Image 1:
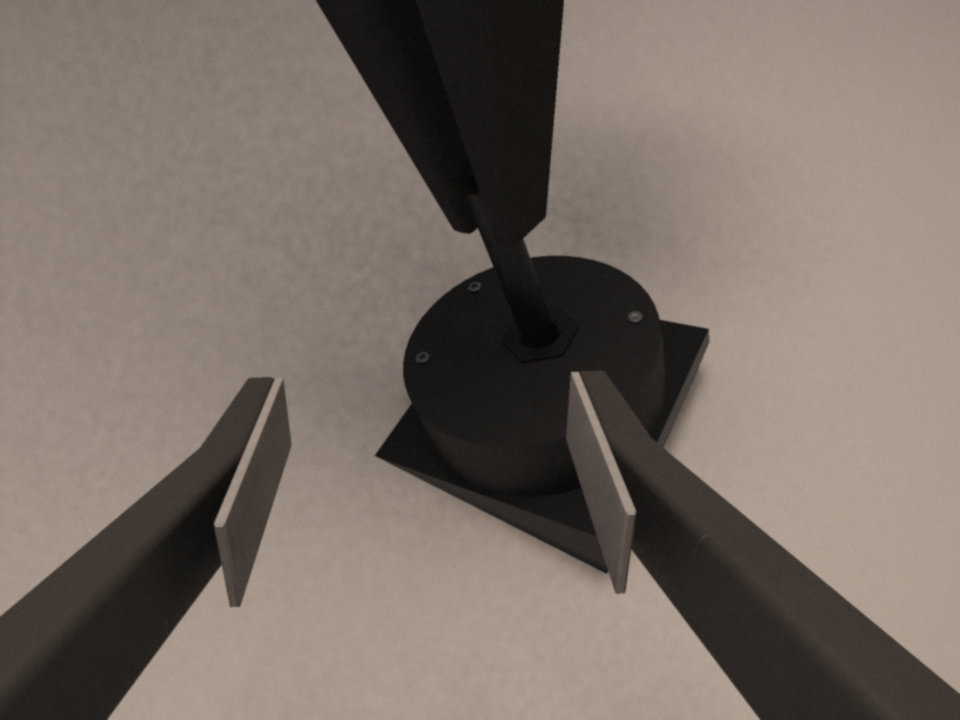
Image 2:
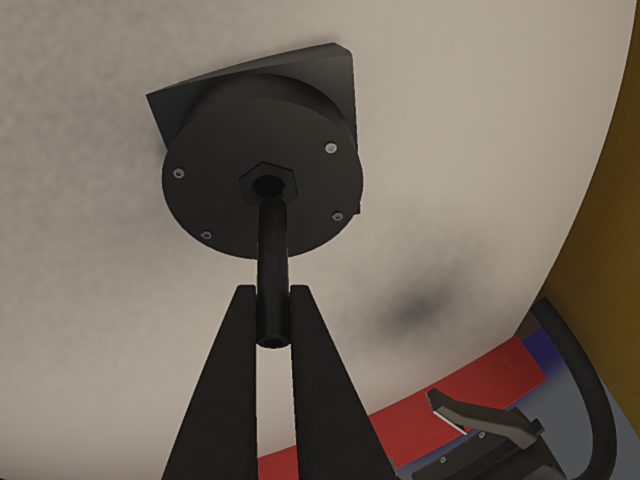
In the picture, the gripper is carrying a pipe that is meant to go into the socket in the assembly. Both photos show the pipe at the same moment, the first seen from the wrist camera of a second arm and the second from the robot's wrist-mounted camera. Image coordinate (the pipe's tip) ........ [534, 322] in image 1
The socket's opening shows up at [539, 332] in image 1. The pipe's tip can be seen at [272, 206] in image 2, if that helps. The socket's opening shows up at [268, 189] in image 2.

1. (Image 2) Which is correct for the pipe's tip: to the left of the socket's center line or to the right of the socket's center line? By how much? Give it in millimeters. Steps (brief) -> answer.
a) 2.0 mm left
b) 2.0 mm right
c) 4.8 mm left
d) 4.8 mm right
Tip at [272, 206], socket at [268, 189]
Gap along the axis ≈ 8.1 mm
Pushed straight in, it lands at [273, 194]
Its miss has a component of 4.8 px to the right
Scale that way ≈ 2.36 px/mm
Offset = 4.8 / 2.36 = 2.0 mm
=> b

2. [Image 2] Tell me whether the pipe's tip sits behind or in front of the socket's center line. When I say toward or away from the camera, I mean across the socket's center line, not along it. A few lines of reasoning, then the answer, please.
Image 2: tip at [272, 206], socket at [268, 189]
Image 1: tip at [534, 322], socket at [539, 332]
Let g be the gap along the axis, d the offset away from image 2's camera, and s the offset to the right in image 2
s ≈ 2.0 mm
In image 2 it looks 7.2 mm out along the axis: 0.62 g + 0.79 d - 0.01 s = 7.2
In image 1 it looks 3.5 mm out along the axis: 0.72 g - 0.45 d - 0.52 s = 3.5
Solving: g = 8.1 mm, d = 2.8 mm
=> Behind

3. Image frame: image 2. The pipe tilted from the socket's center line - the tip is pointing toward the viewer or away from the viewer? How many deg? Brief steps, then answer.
If it were straight, the pipe would be seen about 41° from end-on
It's seen about 46° from end-on
Its back end leans 46 - 41 = 5° away from the viewer, so its tip points toward the viewer
=> Toward, 5 degrees
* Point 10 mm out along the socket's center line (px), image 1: [533, 310]
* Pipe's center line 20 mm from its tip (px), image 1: [518, 280]
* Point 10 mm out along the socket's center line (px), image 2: [267, 204]
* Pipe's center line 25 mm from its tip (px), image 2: [272, 256]
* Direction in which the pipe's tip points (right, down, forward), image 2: [-0.08, -0.78, 0.62]
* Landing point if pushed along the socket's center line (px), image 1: [538, 339]
